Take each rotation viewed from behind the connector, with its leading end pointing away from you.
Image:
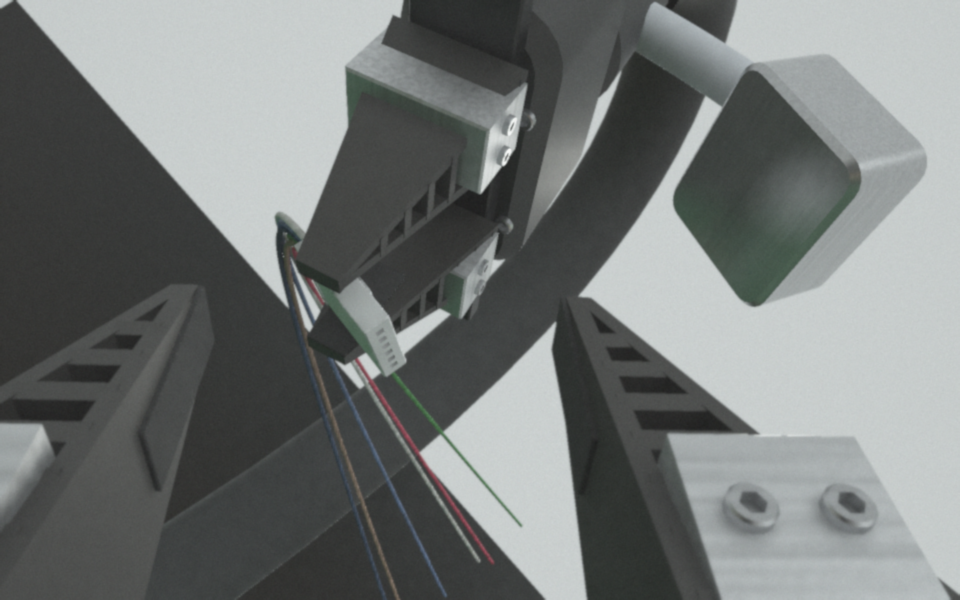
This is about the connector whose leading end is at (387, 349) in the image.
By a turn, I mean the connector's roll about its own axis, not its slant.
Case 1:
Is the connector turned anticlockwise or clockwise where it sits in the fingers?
clockwise

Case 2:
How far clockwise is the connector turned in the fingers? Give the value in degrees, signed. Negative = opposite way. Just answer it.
13
